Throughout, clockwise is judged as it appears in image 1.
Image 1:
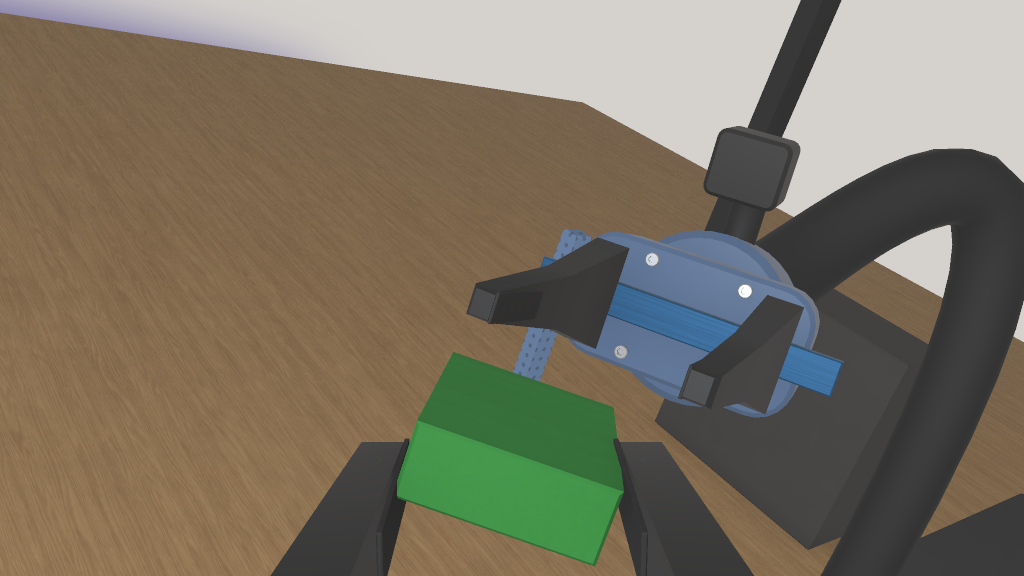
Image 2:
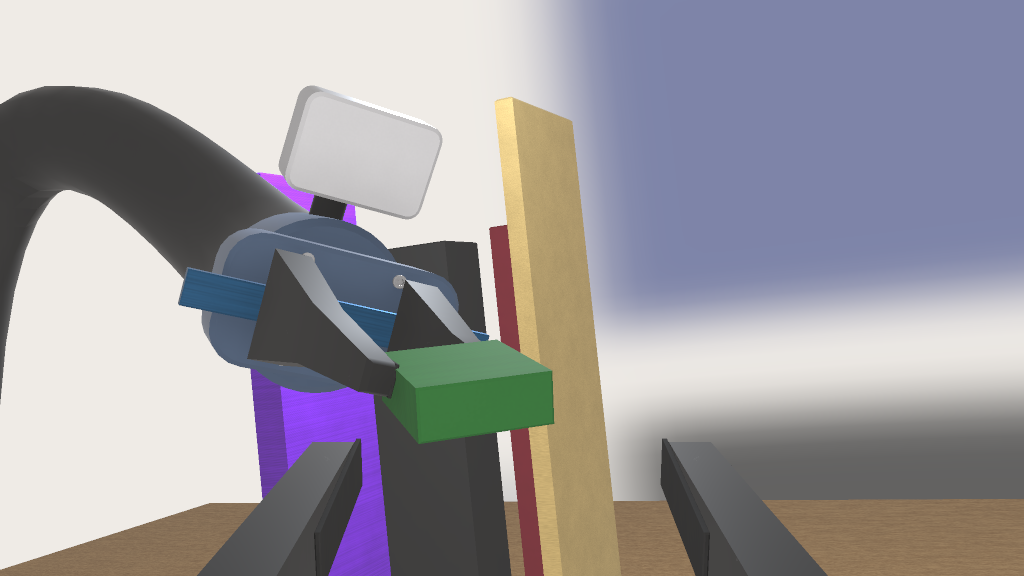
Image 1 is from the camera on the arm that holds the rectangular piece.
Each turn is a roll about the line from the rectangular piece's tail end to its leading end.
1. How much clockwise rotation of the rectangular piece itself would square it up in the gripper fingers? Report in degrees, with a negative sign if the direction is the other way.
-19
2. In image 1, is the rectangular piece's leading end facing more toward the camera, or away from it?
Away
